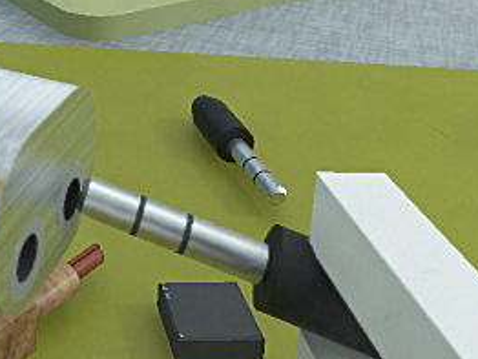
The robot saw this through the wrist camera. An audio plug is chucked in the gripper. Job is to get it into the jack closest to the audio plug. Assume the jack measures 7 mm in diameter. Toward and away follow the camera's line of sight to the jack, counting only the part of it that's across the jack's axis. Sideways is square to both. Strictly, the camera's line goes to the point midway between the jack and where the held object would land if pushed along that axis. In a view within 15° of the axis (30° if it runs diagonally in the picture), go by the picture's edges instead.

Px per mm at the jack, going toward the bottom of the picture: 6.4
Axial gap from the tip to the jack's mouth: 1.1 mm
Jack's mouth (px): [71, 198]
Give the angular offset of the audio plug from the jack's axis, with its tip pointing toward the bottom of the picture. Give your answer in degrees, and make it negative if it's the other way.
-5
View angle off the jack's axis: 72°
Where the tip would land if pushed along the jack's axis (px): [74, 190]
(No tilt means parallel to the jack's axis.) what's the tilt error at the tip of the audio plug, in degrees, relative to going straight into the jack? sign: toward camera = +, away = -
+19°
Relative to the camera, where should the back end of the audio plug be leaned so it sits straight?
Toward the camera
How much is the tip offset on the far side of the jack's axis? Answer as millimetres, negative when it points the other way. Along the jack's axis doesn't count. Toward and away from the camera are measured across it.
+0.4
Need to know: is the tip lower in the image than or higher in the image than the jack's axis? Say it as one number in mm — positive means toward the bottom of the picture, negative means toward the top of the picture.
-1.3
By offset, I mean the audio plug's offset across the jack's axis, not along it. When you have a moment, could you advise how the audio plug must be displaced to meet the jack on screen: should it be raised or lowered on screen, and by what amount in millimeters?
Lowered, 1.3 mm
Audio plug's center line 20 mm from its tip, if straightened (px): [205, 230]
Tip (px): [80, 192]
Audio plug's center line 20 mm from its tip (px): [202, 241]
